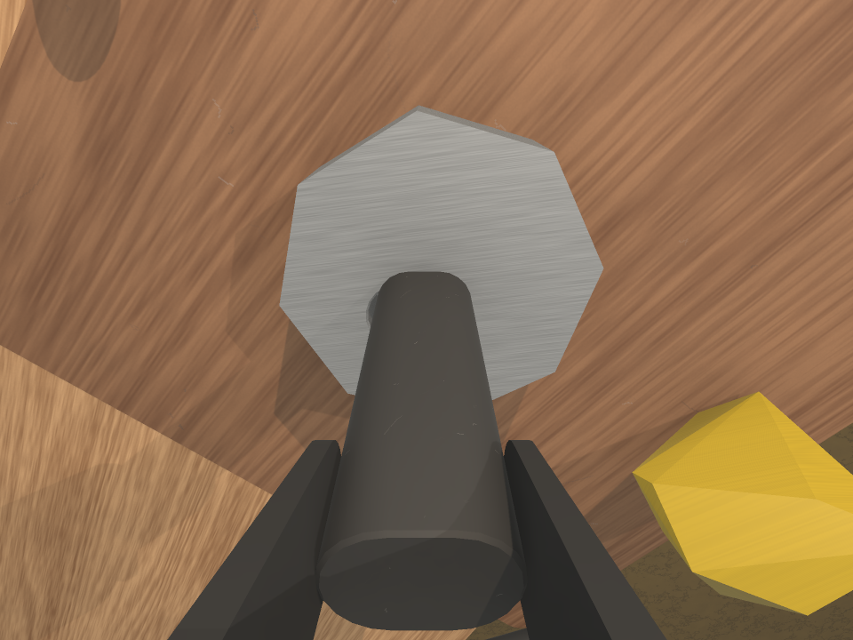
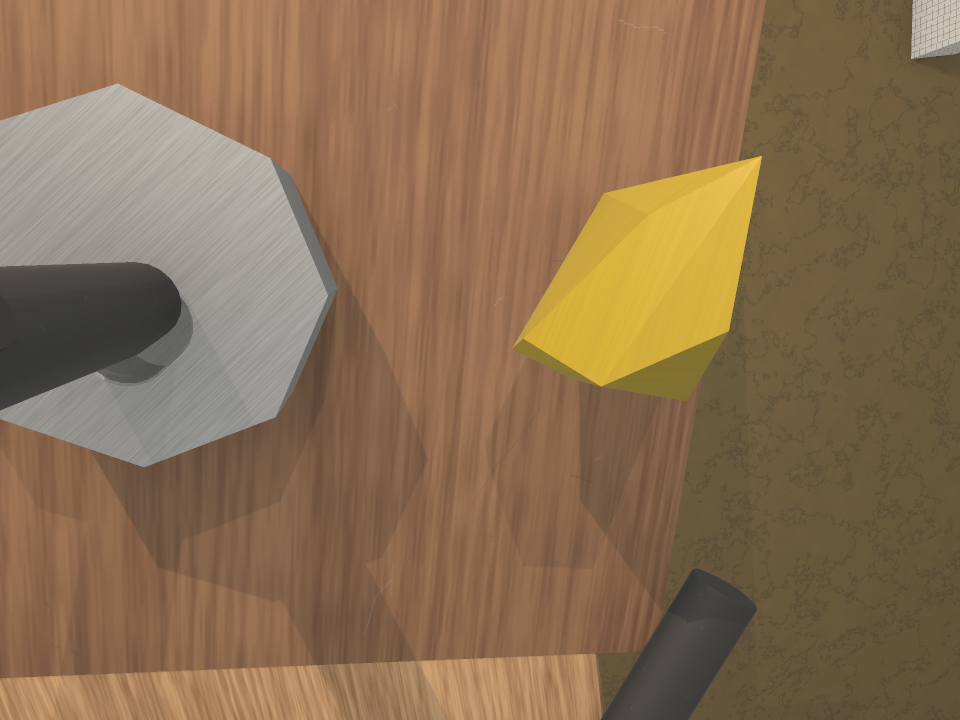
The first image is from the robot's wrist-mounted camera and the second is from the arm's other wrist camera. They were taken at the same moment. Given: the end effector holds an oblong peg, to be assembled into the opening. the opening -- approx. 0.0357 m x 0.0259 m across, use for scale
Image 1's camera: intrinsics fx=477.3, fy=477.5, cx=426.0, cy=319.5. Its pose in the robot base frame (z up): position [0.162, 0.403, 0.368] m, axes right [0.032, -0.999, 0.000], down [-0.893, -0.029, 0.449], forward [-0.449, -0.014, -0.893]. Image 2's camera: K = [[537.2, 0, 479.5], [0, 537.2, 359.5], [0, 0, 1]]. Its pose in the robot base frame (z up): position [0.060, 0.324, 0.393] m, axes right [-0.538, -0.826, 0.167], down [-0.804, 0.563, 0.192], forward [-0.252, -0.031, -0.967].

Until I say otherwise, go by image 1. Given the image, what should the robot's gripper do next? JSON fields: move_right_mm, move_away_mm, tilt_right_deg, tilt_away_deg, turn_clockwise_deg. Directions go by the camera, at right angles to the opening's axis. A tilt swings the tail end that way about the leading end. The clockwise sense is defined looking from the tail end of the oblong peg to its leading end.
{"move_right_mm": -3.4, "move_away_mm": 6.8, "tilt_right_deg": 0, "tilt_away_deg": 0, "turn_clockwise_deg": -7}
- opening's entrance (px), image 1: (414, 316)
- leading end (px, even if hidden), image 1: (424, 302)
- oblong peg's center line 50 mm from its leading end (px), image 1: (423, 378)
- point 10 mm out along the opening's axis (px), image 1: (414, 328)
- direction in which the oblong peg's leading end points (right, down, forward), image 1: [0.00, -0.45, 0.89]
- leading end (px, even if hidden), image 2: (126, 311)
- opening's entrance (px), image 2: (135, 334)
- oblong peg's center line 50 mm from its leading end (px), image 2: (22, 334)
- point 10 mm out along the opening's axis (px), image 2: (120, 338)
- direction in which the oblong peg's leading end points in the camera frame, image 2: [-0.17, -0.19, 0.97]
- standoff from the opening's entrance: 0.21 cm
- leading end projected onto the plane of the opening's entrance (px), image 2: (129, 310)
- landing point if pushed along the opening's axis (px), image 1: (424, 299)
